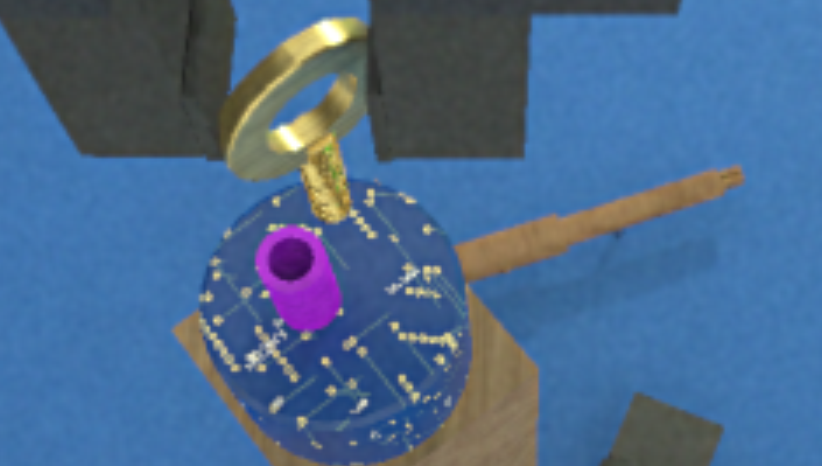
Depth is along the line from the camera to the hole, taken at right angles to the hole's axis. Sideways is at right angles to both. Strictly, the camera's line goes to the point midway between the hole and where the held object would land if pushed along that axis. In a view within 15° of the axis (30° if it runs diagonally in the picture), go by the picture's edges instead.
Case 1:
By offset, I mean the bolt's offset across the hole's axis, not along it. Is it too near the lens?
No

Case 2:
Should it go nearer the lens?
Yes

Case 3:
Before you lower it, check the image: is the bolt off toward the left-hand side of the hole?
No

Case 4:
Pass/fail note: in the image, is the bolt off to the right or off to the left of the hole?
Off to the right

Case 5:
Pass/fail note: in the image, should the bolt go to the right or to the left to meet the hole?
To the left
